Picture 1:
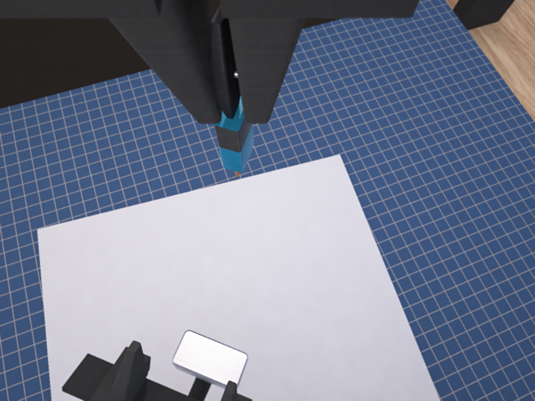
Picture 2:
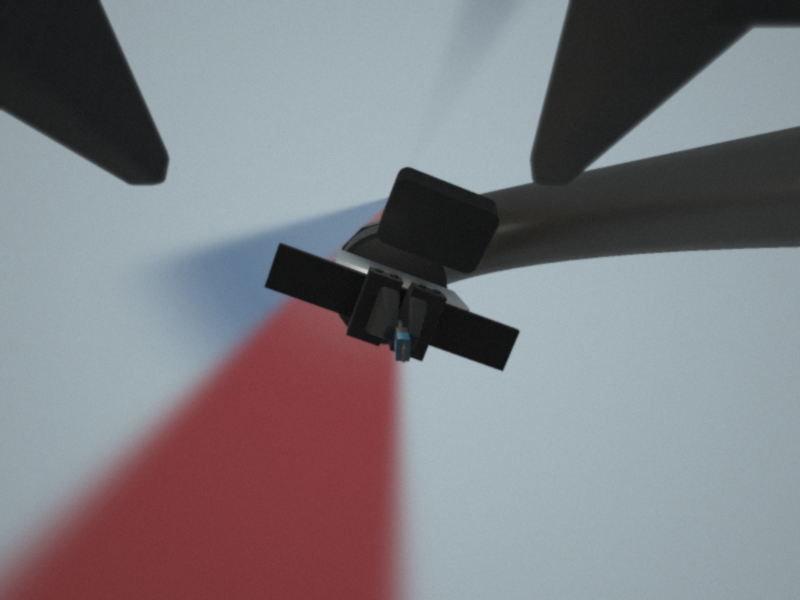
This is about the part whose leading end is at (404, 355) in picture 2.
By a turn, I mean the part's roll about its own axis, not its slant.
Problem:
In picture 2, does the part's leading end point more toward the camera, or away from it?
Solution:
Toward

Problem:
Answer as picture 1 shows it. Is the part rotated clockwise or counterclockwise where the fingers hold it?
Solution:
Clockwise

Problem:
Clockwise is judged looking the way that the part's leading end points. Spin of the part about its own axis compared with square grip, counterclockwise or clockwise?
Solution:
Clockwise
